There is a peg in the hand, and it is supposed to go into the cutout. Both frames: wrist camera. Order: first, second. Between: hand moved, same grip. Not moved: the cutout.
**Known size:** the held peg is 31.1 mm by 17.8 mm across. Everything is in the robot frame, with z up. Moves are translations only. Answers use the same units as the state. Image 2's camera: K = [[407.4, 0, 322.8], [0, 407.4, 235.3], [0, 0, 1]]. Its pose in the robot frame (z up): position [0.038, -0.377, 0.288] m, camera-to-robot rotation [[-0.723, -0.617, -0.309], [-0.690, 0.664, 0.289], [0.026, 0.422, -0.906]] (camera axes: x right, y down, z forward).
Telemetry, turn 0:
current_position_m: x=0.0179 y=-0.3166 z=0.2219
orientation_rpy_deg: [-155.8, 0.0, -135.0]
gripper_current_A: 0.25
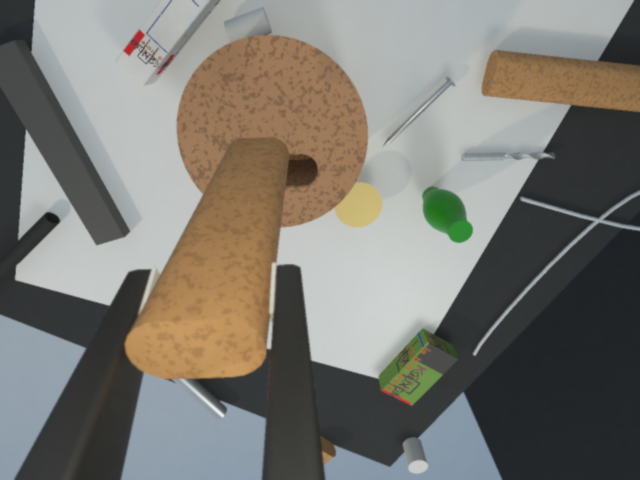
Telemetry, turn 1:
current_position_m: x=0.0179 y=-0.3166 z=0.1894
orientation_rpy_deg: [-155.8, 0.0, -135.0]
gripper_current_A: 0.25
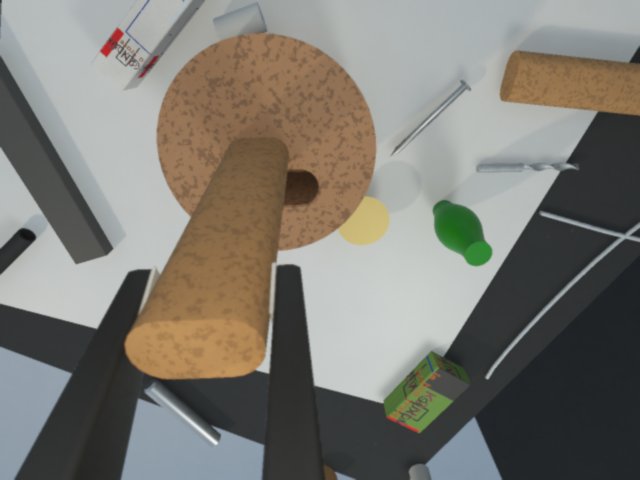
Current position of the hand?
x=0.0179 y=-0.3166 z=0.1894

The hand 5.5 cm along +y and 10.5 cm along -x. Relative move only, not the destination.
x=-0.1050 y=0.0550 z=0.0000
